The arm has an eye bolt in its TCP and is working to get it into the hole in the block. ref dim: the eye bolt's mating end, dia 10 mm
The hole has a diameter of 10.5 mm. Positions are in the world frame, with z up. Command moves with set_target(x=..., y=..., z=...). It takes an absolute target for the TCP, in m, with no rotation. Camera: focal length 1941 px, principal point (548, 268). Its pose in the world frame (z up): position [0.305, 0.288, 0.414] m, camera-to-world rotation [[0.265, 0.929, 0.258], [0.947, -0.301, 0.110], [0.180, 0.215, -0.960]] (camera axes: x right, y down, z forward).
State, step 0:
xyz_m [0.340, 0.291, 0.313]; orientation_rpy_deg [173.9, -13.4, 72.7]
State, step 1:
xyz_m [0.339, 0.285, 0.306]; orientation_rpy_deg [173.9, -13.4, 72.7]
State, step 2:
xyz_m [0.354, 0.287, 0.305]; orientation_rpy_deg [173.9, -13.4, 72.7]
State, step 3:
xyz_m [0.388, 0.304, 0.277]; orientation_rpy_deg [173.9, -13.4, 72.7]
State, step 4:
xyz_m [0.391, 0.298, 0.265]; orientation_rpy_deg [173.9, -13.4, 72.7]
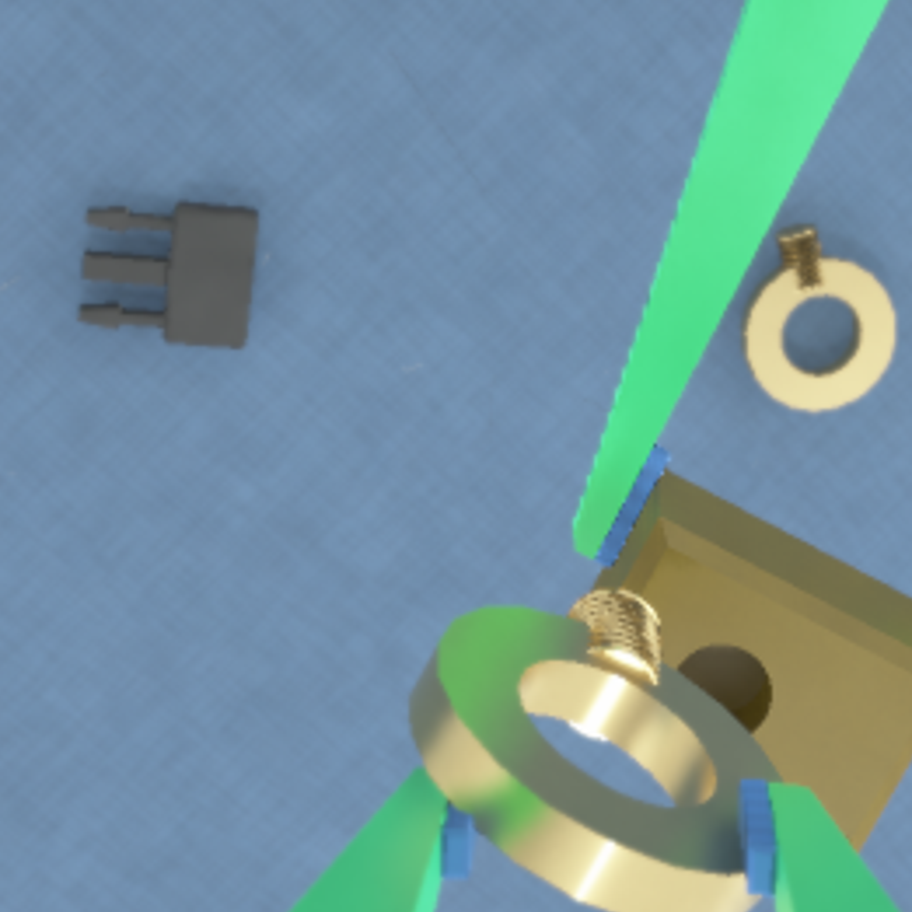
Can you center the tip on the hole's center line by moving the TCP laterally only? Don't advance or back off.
set_target(x=0.402, y=0.306, z=0.269)
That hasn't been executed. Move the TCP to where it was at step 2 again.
set_target(x=0.354, y=0.287, z=0.305)
